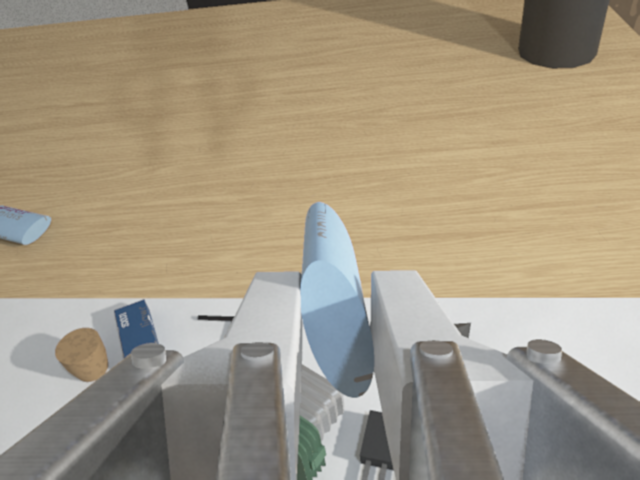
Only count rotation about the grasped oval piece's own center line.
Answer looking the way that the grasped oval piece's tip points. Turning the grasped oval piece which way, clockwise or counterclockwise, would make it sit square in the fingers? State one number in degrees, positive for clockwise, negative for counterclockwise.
16
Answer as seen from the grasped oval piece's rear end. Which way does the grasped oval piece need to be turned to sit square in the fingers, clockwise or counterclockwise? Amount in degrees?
Clockwise, 16 degrees
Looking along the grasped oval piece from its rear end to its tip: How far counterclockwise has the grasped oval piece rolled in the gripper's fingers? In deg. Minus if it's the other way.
16
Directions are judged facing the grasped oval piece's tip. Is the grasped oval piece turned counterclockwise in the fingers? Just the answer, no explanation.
No
